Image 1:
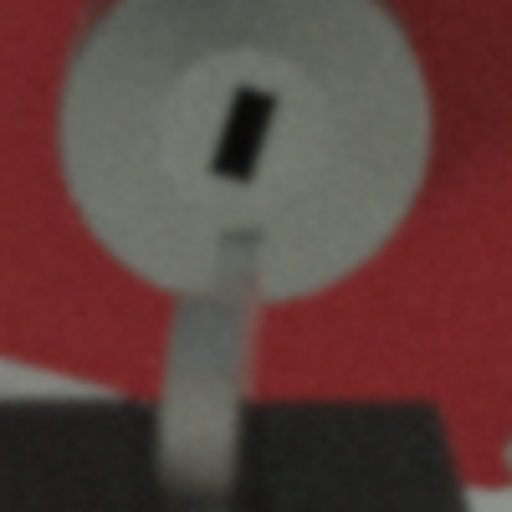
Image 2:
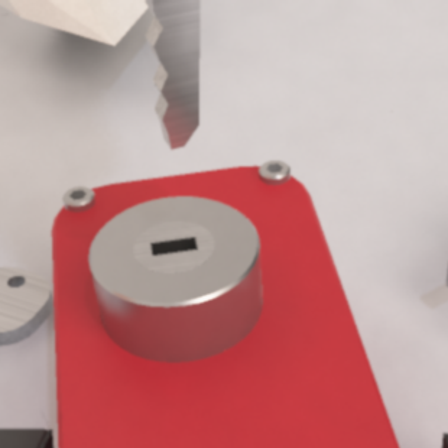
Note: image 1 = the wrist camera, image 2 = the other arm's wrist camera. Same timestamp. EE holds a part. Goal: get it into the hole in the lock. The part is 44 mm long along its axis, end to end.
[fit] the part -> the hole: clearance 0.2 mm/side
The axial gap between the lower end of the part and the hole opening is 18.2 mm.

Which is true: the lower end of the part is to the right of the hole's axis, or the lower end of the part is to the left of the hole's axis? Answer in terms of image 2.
right
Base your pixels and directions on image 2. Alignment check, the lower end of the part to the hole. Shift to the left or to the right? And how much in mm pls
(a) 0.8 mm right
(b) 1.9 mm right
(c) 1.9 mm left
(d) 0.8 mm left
c
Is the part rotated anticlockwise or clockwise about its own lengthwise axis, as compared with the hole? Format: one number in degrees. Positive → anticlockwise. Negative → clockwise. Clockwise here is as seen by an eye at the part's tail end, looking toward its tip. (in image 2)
17
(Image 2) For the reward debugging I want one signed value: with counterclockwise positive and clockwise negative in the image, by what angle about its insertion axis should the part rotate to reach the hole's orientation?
-17°
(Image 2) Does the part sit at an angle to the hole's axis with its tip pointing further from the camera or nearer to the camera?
further
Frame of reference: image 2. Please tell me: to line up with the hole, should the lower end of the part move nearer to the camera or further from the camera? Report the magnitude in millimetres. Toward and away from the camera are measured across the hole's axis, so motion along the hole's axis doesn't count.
nearer, 0.3 mm
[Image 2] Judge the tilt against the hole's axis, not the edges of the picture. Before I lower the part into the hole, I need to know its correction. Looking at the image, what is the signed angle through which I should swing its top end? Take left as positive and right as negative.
5°
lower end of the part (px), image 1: (244, 244)
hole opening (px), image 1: (243, 134)
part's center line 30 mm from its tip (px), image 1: (212, 450)
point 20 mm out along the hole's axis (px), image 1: (251, 225)
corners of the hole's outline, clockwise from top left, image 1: (237, 82), (280, 95), (250, 185), (207, 172)
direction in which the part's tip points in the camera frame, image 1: [0.08, -0.37, 0.93]
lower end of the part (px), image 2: (174, 142)
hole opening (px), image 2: (174, 246)
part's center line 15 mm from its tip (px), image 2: (172, 45)
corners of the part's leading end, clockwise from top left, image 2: (163, 138), (176, 135), (184, 146), (171, 149)
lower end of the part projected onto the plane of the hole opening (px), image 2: (186, 243)
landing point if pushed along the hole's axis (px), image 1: (238, 159)
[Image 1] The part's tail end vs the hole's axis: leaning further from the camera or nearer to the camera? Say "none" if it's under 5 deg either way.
none
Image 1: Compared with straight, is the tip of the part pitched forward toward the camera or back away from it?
The tip is pitched forward toward the camera.
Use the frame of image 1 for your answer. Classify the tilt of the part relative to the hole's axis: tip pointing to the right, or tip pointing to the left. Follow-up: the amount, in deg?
right, 5 deg
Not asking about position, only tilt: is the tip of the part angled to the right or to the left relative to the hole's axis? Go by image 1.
right
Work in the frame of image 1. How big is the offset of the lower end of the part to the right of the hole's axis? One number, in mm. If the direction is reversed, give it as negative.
-0.5
